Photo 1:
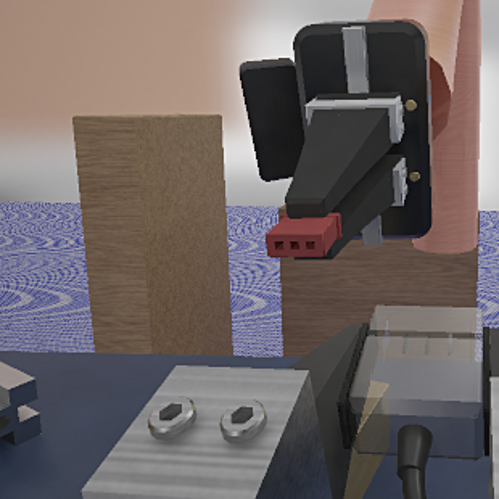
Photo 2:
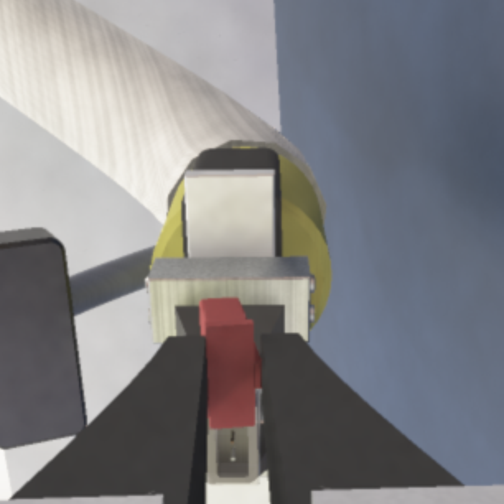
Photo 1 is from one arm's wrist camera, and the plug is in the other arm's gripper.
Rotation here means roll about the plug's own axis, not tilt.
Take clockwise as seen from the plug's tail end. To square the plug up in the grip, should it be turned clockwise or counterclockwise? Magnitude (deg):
0 degrees
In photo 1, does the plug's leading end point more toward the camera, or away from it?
toward
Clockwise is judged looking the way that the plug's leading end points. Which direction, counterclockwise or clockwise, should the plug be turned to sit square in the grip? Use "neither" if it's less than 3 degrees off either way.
neither
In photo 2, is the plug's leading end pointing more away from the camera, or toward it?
away
